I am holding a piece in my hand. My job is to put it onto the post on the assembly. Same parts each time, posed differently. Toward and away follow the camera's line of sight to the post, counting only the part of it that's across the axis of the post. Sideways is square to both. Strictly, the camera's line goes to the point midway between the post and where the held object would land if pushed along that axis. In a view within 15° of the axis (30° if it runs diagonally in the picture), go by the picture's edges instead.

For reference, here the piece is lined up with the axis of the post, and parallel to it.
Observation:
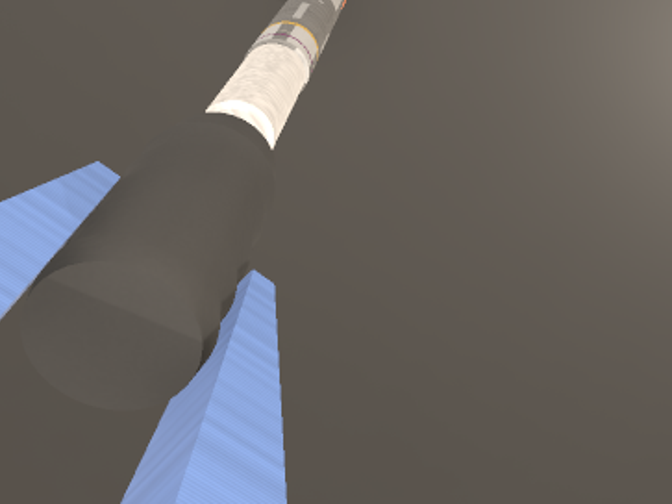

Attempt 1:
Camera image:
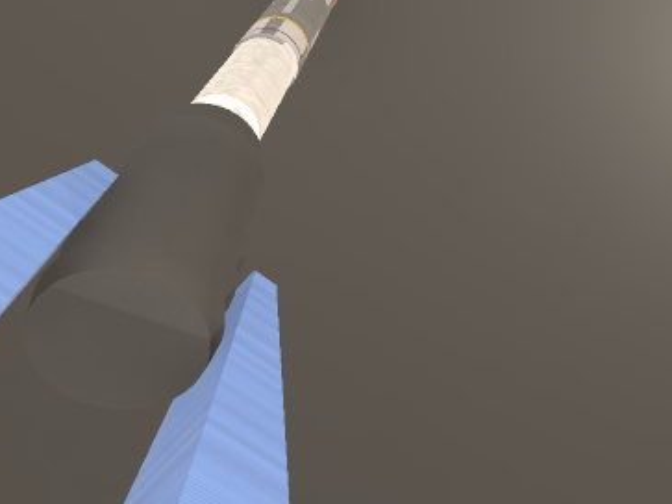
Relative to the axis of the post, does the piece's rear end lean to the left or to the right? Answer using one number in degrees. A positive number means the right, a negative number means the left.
4

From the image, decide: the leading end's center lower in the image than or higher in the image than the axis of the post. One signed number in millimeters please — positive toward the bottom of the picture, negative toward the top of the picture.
0.0
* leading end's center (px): (204, 154)
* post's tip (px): (218, 133)
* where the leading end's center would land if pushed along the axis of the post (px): (218, 133)

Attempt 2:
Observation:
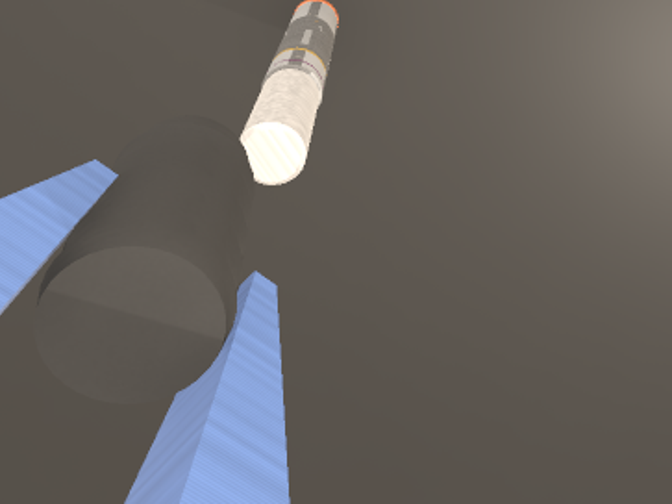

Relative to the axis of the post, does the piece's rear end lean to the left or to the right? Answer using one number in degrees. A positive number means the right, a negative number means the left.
4

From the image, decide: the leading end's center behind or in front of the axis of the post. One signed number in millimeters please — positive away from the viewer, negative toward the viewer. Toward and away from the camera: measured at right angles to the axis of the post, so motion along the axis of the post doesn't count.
-4.6
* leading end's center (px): (190, 169)
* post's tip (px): (270, 156)
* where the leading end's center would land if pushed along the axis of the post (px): (218, 117)

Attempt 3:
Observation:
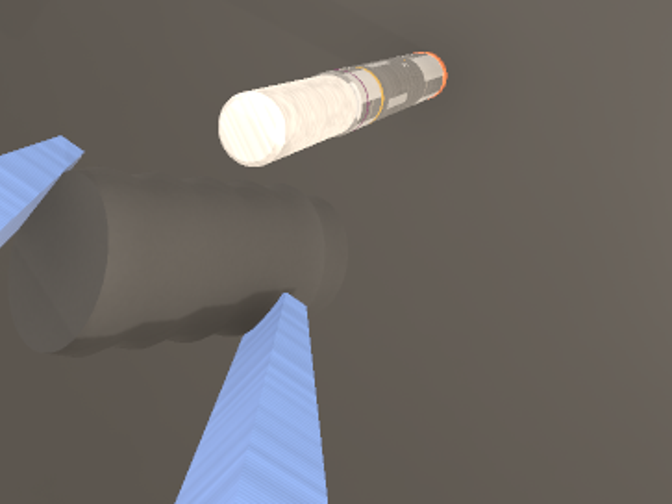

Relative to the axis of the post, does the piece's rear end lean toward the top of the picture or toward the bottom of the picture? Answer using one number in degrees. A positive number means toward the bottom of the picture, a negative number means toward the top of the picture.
-22

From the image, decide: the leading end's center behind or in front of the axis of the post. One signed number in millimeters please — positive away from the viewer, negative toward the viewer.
-7.7
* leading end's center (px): (303, 254)
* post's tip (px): (248, 130)
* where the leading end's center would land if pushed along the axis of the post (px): (330, 234)

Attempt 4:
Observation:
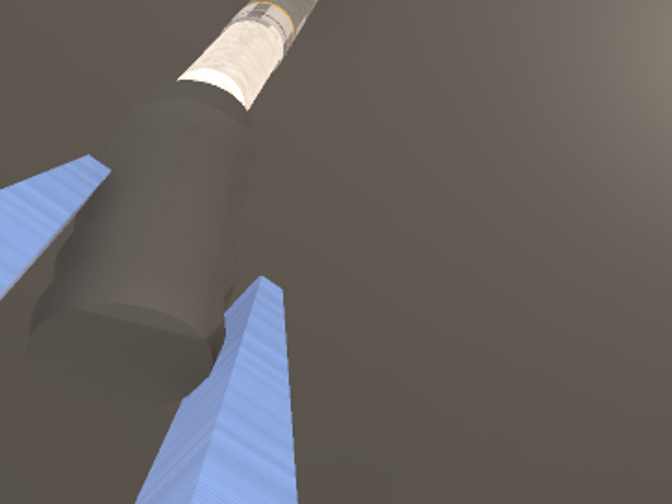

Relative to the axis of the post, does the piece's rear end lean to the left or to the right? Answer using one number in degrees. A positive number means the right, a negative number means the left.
4

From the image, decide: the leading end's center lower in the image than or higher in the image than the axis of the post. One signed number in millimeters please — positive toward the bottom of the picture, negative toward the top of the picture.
-3.7
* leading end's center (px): (193, 126)
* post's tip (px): (205, 106)
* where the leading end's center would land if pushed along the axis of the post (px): (220, 91)

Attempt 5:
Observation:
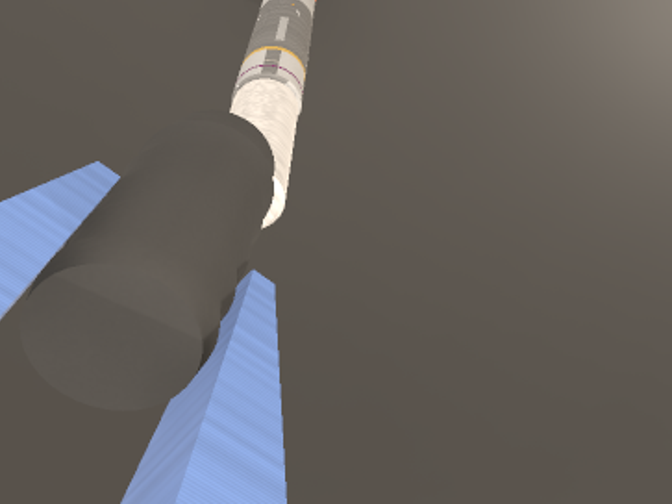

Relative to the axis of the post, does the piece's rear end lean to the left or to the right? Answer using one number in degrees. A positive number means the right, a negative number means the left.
-7

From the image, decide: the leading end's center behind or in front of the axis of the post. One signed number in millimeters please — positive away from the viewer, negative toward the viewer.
-10.1
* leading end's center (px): (217, 161)
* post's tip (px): (243, 203)
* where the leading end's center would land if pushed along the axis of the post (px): (218, 157)
